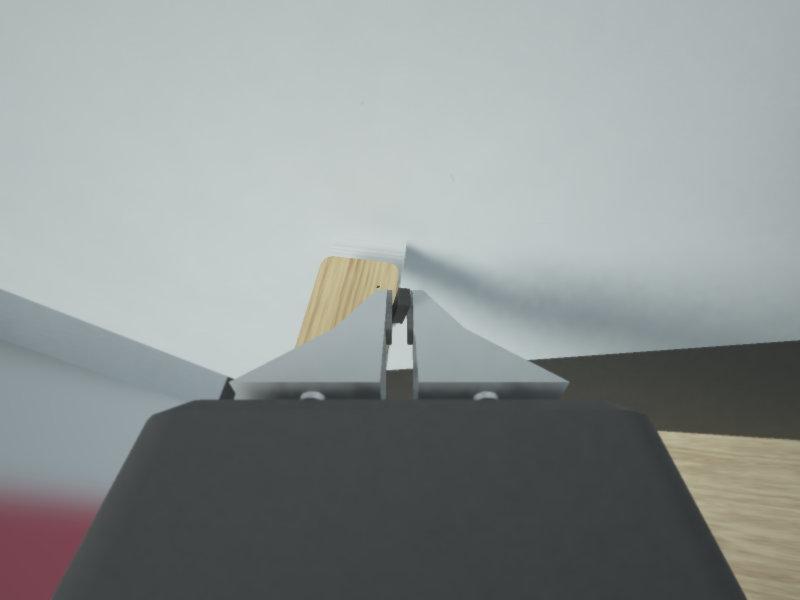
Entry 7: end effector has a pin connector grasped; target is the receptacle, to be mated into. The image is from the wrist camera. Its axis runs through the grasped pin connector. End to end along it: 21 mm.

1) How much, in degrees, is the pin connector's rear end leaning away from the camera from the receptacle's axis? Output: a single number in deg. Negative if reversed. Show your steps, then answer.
Leading end at (394, 321)
20 mm back along its center line: (404, 297)
If it were straight, that would be at (393, 292)
The difference has a component of 5.1 px toward the camera
At about 2.89 px/mm, that's 5.1 / 2.89 = 1.8 mm
Its rear end leans asin(1.8 / 20) = 5° that way, so its leading end points away from the camera
=> -5
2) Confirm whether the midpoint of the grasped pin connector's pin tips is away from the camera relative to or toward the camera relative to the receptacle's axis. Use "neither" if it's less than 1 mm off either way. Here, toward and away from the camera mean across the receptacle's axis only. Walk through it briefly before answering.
Leading end at (394, 321), receptacle at (377, 289)
Gap along the axis ≈ 1.3 mm
Pushed straight in, it lands at (394, 323)
Its miss has a component of 35.4 px toward the camera
Scale that way ≈ 2.43 px/mm
Offset = 35.4 / 2.43 = 14.6 mm
=> Toward
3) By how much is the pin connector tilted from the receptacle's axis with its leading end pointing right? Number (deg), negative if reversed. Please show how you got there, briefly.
Leading end at (394, 321)
20 mm back along its center line: (404, 297)
If it were straight, that would be at (393, 292)
The difference has a component of 10.4 px right
At about 3.34 px/mm, that's 10.4 / 3.34 = 3.1 mm
Its rear end leans asin(3.1 / 20) = 9° that way, so its leading end points left
=> -9
